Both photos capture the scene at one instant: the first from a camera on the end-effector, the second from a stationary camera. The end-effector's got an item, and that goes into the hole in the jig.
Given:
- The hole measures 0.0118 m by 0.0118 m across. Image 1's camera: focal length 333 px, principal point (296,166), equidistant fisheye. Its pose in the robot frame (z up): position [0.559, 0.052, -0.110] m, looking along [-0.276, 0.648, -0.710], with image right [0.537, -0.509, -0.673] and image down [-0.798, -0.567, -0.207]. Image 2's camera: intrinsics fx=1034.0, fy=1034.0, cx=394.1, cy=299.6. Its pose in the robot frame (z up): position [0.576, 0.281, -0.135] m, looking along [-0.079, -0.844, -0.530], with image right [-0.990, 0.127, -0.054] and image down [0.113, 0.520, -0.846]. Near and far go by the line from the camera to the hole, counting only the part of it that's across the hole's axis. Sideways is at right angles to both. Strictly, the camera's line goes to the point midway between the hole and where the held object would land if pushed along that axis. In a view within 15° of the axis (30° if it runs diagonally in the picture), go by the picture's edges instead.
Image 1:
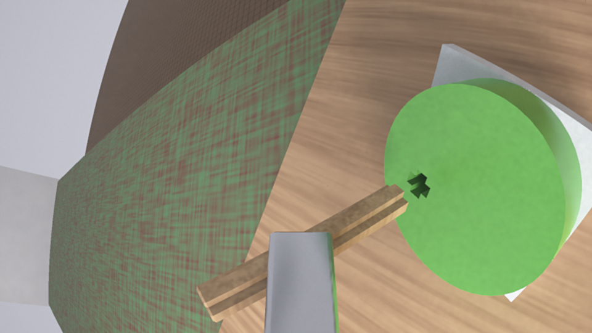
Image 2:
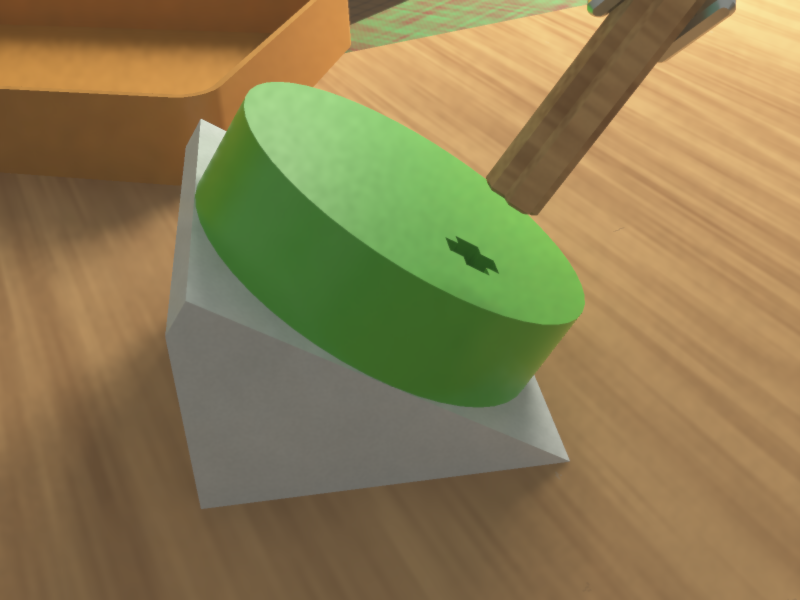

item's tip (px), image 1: (397,197)
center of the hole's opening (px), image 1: (418,184)
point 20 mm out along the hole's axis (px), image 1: (383,201)
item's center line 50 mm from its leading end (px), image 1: (287,262)
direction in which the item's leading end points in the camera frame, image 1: [0.83, -0.37, 0.41]
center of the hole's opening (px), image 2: (472,255)
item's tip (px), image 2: (509,199)
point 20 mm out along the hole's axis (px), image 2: (529,173)
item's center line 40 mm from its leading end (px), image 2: (643,24)
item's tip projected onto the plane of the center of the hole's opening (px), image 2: (471,253)
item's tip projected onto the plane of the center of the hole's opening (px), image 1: (419,186)

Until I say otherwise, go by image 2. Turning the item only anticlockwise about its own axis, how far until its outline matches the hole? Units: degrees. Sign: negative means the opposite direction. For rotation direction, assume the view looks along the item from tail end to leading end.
0

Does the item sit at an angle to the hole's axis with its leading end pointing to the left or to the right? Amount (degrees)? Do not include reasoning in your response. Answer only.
left, 3 deg

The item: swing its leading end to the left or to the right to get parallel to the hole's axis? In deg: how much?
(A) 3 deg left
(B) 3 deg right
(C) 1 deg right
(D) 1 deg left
B

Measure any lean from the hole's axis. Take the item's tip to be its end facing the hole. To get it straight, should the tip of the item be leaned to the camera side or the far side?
Lean it 5° to the far side.

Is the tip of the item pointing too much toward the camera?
Yes

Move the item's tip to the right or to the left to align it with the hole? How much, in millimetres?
right, 0.4 mm

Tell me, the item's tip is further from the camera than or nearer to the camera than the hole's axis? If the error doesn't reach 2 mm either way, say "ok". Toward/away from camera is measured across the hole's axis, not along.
ok

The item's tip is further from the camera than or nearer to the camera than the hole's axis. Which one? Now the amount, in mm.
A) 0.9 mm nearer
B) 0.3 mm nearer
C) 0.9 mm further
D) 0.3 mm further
C

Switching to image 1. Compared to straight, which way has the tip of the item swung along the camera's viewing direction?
Toward the camera

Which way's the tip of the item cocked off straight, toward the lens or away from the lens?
Toward
